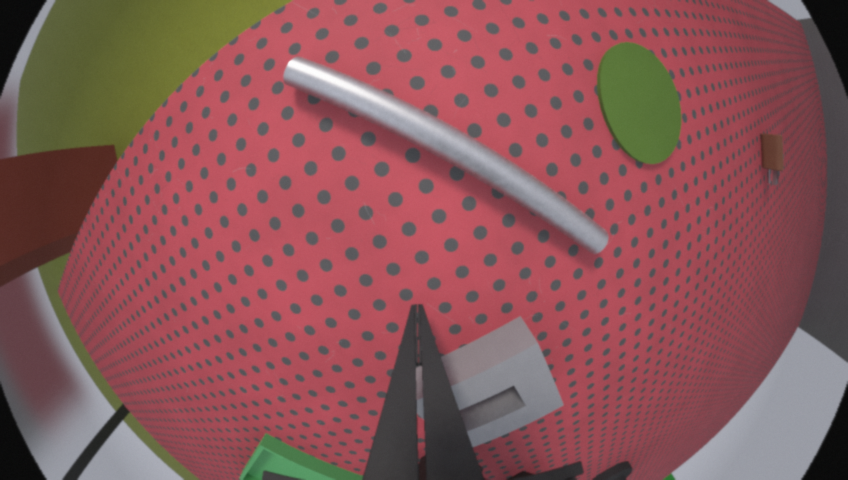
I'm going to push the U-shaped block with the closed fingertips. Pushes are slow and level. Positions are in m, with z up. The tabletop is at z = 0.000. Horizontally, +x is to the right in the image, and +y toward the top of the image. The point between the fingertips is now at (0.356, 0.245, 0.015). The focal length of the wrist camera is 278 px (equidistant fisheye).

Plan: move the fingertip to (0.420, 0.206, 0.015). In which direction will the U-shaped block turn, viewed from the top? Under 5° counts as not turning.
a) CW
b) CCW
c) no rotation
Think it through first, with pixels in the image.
The push goes from (417, 306) to (518, 354).
In the image, it goes mostly right.
The center of mass is at (494, 390).
The push's line passes above the center of mass.
Pushing right, above the center of mass, turns it clockwise.
Answer: a
